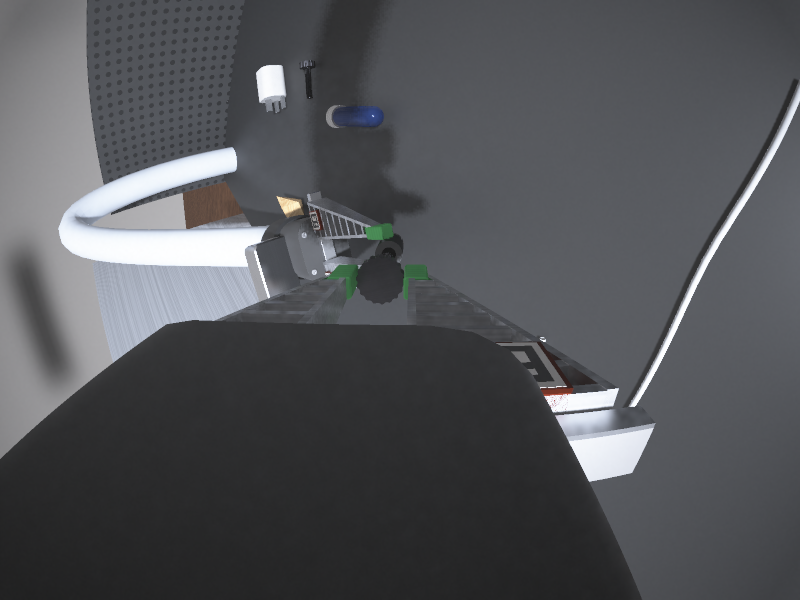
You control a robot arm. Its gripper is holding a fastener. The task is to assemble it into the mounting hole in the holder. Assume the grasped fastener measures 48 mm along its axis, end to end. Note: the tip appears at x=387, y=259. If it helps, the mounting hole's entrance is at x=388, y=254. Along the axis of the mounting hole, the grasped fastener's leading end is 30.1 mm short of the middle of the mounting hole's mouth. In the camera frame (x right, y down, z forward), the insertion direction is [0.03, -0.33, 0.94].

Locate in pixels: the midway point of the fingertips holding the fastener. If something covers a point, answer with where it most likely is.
x=381, y=274
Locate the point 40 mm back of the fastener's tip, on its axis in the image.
x=381, y=276
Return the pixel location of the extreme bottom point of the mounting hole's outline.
x=388, y=261
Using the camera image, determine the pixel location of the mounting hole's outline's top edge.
x=388, y=247
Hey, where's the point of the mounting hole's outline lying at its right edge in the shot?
x=395, y=254
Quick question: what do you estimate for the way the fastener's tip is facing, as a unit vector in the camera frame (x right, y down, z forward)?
[0.02, -0.29, 0.96]
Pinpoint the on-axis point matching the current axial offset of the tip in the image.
x=385, y=266
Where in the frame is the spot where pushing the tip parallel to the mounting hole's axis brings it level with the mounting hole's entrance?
x=390, y=248
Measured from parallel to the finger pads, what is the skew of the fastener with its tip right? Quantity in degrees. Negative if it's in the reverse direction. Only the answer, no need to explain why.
-0.6
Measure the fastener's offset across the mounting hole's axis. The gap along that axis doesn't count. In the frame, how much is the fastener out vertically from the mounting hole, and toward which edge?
3.5 mm, toward the top edge
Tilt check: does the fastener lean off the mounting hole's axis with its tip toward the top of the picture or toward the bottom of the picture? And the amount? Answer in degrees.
Down, 2.8 deg
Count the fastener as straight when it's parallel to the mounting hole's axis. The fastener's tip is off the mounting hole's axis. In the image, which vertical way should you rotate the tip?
Up
